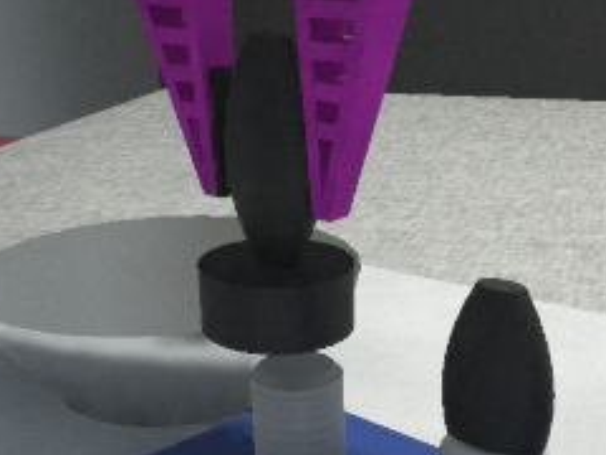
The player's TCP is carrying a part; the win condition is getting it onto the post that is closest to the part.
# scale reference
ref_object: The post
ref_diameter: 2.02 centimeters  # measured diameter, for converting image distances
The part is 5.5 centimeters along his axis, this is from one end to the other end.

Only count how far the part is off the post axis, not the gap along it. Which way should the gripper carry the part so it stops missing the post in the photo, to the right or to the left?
It should carry it to the right.
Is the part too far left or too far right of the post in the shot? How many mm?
Left, 3.3 mm
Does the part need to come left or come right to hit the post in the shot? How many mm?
Right, 3.3 mm
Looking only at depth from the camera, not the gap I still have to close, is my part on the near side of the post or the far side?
It's on the near side.
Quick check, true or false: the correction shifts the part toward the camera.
False
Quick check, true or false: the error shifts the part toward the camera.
True
